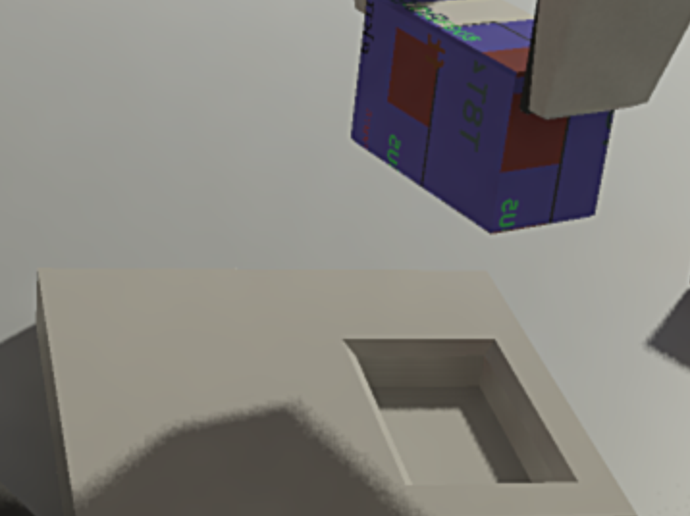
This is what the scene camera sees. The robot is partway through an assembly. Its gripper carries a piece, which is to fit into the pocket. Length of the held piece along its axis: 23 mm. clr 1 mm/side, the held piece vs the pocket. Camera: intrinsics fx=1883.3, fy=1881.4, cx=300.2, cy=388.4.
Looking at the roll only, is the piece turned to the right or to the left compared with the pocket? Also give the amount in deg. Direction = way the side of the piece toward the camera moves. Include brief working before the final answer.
Across its leading end, its midline runs from (419, 186) to (515, 171)
Matched to the pocket, that would run from (411, 178) to (524, 179)
So it's rolled about 20° to the right
Answer: 20 degrees right
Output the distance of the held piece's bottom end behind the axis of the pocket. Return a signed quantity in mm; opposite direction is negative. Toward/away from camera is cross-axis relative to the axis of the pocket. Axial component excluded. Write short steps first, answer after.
Leading end at (468, 178), pocket at (453, 406)
Gap along the axis ≈ 27.4 mm
Pushed straight in, it lands at (442, 349)
Its miss has a component of 55.3 px away from the viewer
Scale that way ≈ 3.24 px/mm
Offset = 55.3 / 3.24 = 17.1 mm
Answer: 17.1
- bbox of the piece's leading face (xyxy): [355, 129, 588, 234]
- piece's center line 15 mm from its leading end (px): (483, 78)
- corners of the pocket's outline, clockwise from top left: (356, 345), (486, 344), (560, 474), (416, 477)
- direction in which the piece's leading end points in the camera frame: [-0.10, 0.87, 0.48]
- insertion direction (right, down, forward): [-0.10, 0.87, 0.48]
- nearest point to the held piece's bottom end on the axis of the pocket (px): (481, 229)
